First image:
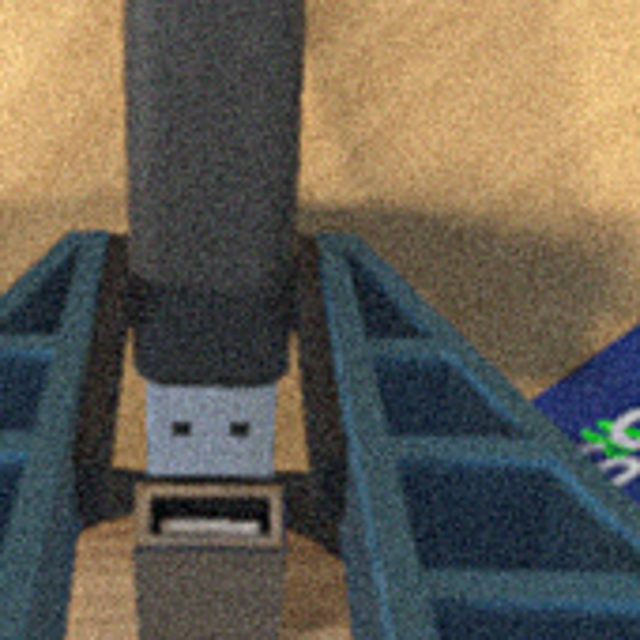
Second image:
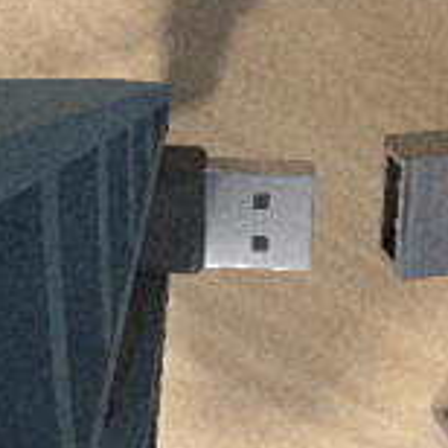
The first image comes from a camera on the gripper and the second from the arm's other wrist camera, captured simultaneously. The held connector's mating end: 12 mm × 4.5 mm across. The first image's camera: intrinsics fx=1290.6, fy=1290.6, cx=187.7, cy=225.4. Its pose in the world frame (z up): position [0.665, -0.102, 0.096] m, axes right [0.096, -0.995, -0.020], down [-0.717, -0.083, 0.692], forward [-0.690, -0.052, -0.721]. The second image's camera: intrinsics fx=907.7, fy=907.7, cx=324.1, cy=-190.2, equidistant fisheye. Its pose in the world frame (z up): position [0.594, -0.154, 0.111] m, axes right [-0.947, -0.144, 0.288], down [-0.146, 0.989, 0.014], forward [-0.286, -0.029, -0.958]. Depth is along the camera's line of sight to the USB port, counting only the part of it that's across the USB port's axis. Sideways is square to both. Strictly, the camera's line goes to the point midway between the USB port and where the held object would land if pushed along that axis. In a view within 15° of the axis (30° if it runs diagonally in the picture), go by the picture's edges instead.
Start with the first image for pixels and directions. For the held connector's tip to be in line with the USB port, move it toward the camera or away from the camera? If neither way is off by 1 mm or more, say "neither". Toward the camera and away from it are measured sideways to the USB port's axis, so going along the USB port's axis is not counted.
neither
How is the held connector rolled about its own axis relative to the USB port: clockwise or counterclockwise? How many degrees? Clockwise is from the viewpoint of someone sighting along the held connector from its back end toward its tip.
0 degrees
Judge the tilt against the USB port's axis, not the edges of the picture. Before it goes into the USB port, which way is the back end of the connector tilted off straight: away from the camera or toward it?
The back end is tilted 14° away from the camera.
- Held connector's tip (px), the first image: (210, 461)
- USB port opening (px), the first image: (210, 515)
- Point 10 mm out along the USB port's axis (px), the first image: (210, 457)
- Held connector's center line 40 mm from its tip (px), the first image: (213, 79)
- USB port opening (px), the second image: (391, 208)
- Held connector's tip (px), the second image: (312, 215)
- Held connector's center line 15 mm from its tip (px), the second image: (177, 209)
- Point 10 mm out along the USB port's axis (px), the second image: (306, 216)
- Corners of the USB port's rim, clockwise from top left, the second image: (387, 151), (403, 167), (395, 264), (380, 246)
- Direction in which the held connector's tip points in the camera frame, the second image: [1.00, 0.05, 0.05]
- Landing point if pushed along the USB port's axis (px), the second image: (391, 208)
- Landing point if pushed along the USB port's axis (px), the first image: (210, 515)
